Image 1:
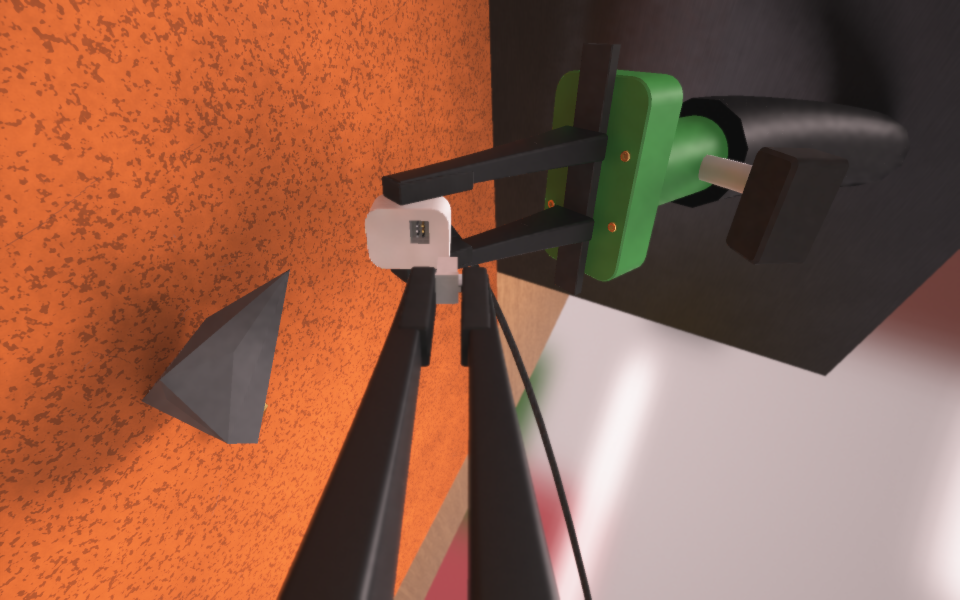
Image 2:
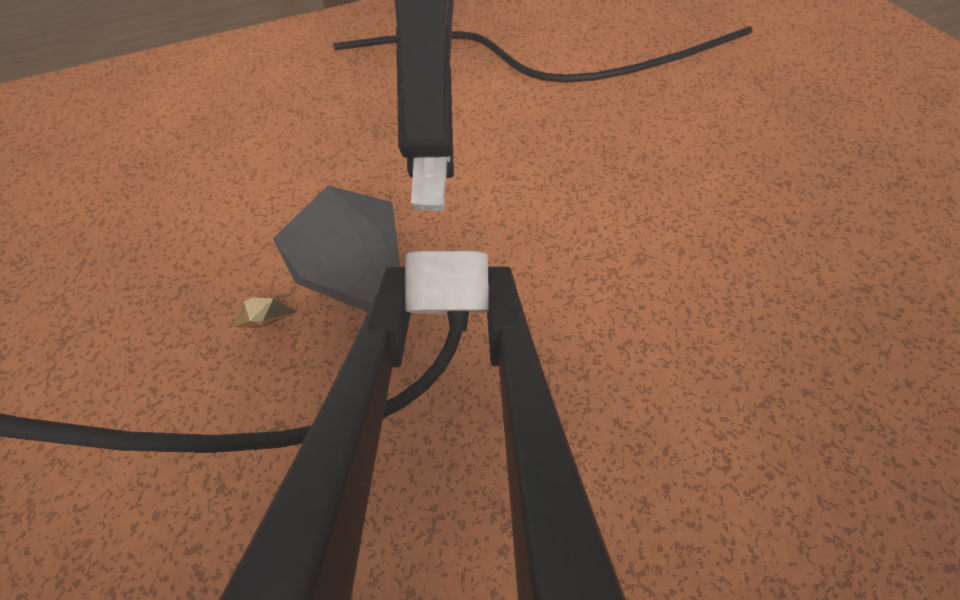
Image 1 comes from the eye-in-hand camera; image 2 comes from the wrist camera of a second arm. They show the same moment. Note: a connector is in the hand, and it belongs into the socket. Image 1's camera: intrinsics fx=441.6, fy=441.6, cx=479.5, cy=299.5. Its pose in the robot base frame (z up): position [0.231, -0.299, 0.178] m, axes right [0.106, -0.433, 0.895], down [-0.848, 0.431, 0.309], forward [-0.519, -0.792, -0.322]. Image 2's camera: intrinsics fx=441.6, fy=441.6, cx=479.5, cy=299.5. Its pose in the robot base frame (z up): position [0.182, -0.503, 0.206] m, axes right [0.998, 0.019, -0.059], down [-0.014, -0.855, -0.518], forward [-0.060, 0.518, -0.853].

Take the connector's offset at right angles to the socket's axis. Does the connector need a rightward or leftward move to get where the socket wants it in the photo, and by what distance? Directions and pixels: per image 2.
Rightward, 8.4 mm
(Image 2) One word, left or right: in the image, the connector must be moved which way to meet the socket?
right
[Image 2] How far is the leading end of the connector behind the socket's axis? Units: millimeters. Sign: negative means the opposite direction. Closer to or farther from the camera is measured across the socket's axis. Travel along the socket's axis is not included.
-9.9
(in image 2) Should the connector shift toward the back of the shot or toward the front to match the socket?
Toward the back
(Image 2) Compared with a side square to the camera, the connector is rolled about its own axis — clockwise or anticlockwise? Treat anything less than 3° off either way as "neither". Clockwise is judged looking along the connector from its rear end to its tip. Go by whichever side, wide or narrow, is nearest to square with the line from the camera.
clockwise
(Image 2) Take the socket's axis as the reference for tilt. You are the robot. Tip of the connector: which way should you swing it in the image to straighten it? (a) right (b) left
a
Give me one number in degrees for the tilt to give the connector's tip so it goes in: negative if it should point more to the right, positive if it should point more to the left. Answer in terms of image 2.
-4°
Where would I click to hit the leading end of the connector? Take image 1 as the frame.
x=447, y=267
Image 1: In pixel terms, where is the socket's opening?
x=419, y=232
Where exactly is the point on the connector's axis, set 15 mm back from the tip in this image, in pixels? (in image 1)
x=447, y=287
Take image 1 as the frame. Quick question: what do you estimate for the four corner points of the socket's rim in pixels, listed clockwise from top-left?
x=409, y=220, x=428, y=220, x=429, y=243, x=410, y=243
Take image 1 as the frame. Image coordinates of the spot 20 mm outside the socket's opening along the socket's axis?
x=413, y=257
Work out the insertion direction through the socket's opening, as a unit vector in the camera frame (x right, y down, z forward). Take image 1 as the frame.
[-0.03, -0.52, 0.85]
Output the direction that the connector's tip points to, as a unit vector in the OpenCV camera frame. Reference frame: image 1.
[-0.05, -0.47, 0.88]
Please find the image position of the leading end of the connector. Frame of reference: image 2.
x=427, y=207
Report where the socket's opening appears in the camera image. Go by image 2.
x=457, y=257
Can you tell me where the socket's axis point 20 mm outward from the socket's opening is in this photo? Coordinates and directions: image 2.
x=457, y=191
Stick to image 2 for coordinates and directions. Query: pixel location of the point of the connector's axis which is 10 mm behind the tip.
x=430, y=172
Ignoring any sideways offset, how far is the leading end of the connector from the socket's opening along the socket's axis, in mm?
12.0 mm
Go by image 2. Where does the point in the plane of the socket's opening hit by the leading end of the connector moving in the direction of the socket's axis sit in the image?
x=428, y=251
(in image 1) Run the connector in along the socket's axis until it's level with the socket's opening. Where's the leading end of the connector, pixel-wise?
x=449, y=252
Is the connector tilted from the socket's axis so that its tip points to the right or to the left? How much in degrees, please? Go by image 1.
0°
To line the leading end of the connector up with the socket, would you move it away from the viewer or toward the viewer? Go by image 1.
toward
